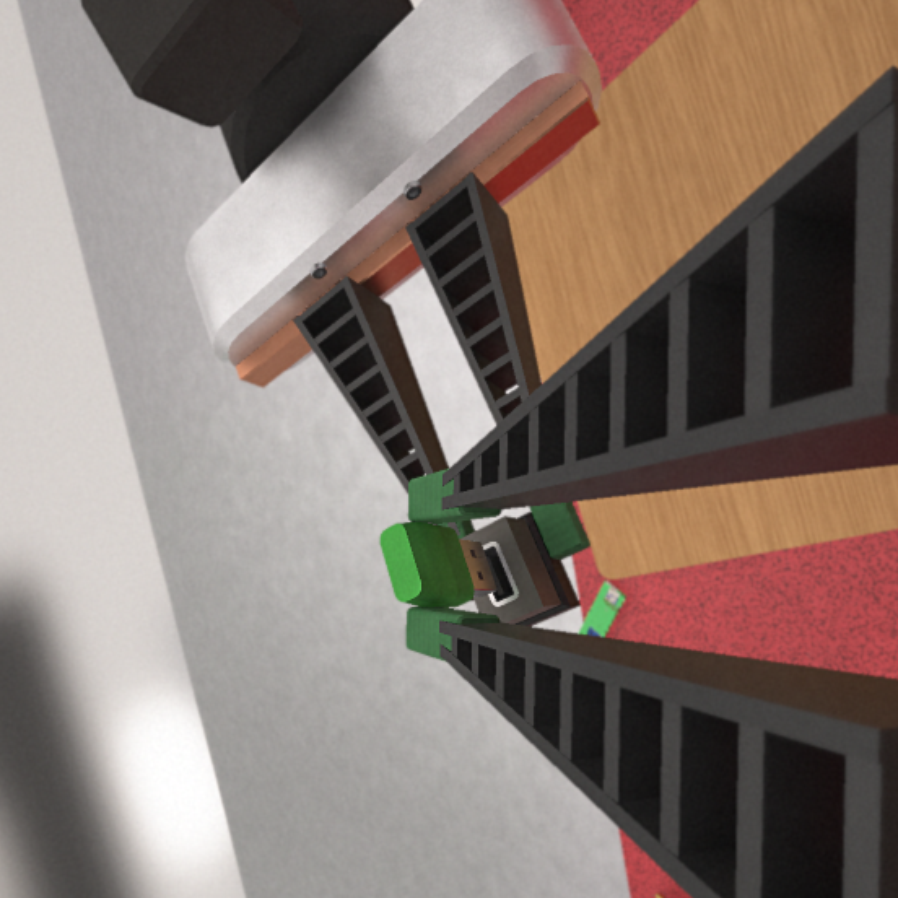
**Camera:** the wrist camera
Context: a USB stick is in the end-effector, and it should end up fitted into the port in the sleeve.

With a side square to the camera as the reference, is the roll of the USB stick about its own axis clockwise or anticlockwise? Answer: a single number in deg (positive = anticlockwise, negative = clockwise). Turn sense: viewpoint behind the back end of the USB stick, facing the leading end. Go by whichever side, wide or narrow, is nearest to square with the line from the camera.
27
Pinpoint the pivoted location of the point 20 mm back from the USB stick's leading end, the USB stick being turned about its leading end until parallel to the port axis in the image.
[441, 569]
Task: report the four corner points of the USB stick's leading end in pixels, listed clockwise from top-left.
[466, 549], [481, 541], [497, 590], [481, 597]
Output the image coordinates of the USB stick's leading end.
[481, 569]
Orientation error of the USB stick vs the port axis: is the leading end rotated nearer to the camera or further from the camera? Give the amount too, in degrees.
7 degrees nearer
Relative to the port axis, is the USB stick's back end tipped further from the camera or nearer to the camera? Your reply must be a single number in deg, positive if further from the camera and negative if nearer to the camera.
7
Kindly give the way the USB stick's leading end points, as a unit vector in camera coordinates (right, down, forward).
[0.62, 0.05, 0.79]
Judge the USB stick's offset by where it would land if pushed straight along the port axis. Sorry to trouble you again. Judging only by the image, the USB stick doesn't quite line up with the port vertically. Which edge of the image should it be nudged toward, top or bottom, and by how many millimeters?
Bottom, 1.0 mm
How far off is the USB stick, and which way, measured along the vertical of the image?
1.0 mm toward the top
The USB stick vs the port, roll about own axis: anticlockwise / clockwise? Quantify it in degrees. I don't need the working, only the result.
2 degrees clockwise
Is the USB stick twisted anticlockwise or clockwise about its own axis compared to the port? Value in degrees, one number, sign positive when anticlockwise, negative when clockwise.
-2
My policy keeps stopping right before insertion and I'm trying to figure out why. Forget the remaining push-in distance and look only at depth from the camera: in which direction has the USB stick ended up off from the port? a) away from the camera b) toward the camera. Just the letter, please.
a
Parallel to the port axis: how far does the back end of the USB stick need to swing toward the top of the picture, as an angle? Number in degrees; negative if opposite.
-3
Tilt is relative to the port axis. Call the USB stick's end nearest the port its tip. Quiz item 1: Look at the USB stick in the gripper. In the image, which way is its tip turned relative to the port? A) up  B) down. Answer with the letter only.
B
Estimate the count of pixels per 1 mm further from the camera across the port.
4.0
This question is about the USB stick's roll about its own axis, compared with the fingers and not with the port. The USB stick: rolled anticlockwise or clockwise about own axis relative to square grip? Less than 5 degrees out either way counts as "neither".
anticlockwise
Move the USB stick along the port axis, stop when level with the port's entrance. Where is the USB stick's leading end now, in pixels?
[489, 569]
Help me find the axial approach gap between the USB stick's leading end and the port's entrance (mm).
4.4
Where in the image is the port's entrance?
[495, 573]
